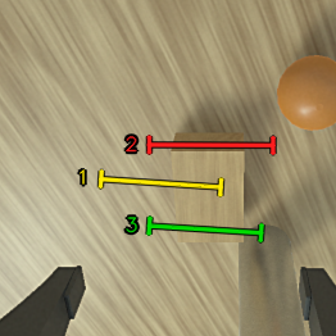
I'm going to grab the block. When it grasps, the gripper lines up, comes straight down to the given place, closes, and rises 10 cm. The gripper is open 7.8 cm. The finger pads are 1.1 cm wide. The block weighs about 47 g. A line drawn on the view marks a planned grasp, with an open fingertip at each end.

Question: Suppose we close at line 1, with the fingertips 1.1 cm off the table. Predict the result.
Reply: A finger hits the block on the way in.
